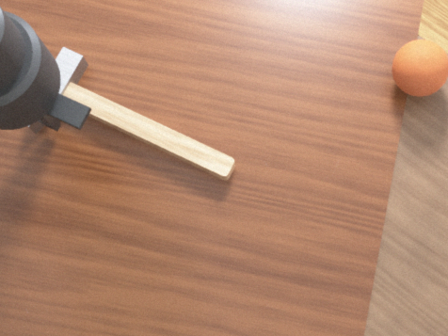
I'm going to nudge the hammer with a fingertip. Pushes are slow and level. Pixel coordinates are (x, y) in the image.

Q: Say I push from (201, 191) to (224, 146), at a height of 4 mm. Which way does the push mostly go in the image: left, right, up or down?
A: up

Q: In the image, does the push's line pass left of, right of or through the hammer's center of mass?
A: Right of it

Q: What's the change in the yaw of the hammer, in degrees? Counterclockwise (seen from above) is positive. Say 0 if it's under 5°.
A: 11
